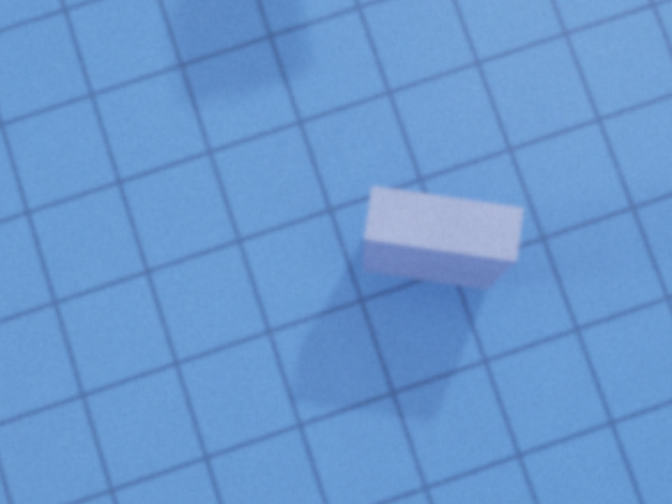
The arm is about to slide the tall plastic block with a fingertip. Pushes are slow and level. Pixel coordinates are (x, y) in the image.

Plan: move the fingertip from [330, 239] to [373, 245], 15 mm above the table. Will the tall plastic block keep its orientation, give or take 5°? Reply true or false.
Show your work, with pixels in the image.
In the image, it goes mostly right.
The center of mass is at [435, 242]. Projected to the push's height, it's at [430, 253].
The push's line passes through the center of mass.
Pushing right, through the center of mass, slides it with almost no turn.
Answer: true
